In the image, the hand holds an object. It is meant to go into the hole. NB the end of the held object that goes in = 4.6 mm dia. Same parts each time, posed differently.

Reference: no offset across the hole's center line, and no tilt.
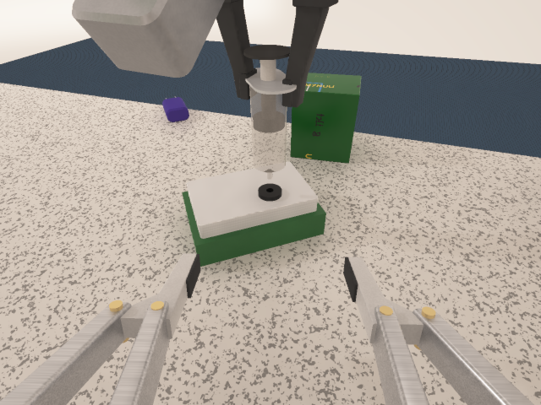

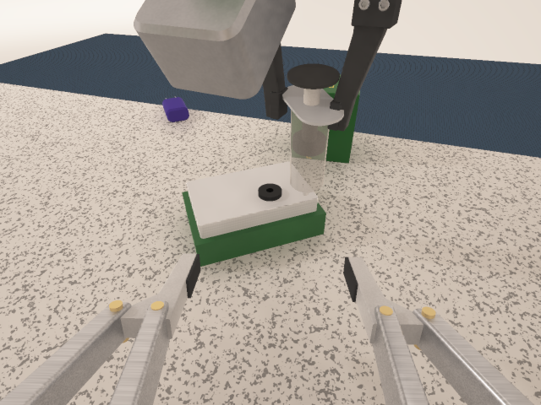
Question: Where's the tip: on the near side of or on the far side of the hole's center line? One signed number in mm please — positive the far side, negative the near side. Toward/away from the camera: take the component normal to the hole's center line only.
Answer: -10.2
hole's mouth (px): [269, 190]
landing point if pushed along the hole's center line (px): [305, 199]
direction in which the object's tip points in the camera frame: [0.04, 0.70, 0.71]

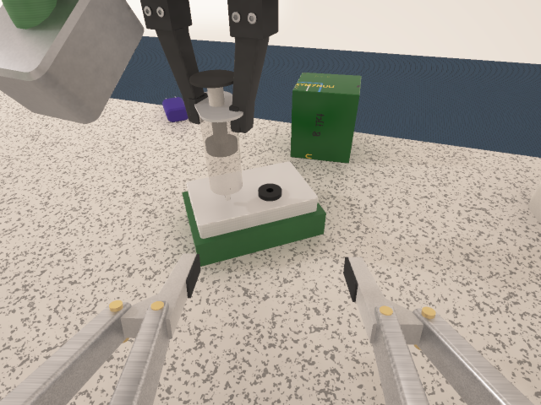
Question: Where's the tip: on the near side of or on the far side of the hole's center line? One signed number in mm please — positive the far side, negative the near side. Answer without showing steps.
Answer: -7.7
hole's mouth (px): [269, 190]
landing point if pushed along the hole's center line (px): [227, 199]
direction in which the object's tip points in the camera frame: [0.02, 0.78, 0.62]

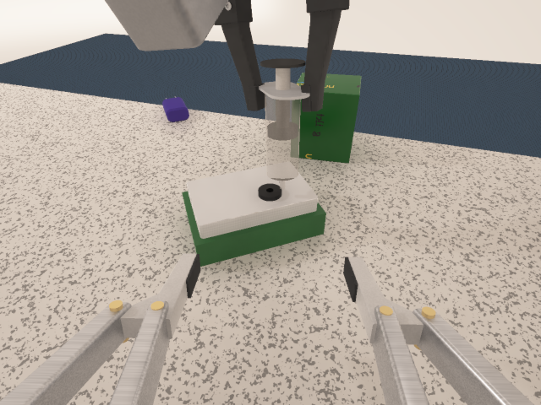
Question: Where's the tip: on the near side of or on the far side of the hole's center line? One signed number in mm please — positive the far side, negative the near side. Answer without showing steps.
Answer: -1.7
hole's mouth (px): [269, 190]
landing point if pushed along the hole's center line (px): [282, 191]
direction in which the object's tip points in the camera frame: [0.02, 0.85, 0.52]

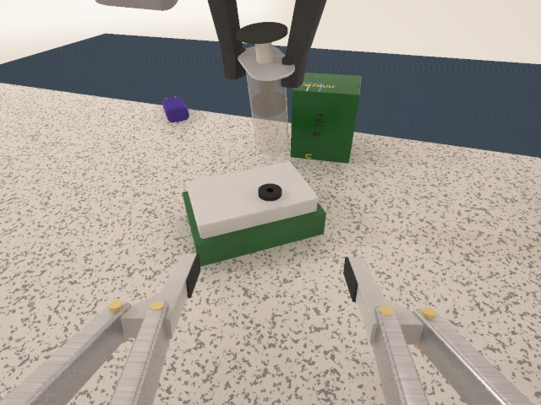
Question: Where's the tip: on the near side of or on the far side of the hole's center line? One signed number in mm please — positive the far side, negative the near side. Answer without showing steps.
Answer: 5.8
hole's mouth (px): [269, 190]
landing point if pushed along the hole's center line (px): [273, 185]
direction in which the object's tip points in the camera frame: [0.09, 0.69, 0.72]

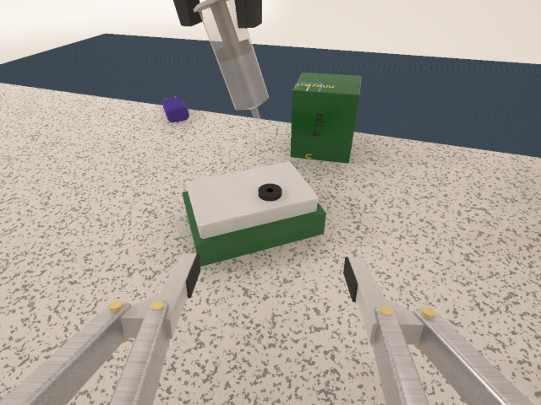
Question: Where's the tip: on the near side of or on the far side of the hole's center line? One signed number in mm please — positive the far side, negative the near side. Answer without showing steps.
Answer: 3.1
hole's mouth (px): [269, 190]
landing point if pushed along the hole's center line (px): [260, 187]
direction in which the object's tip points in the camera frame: [0.31, 0.82, 0.49]

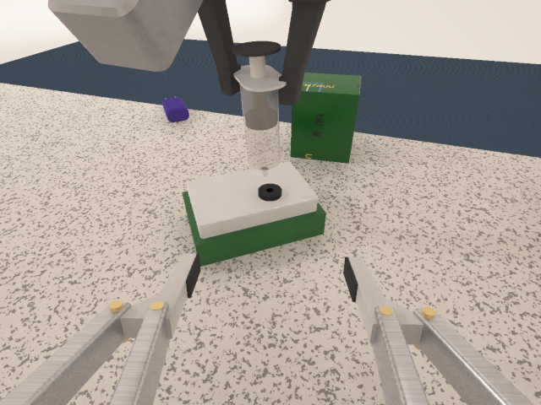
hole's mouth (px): [269, 190]
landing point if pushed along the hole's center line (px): [265, 190]
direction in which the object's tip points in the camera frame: [0.05, 0.78, 0.63]
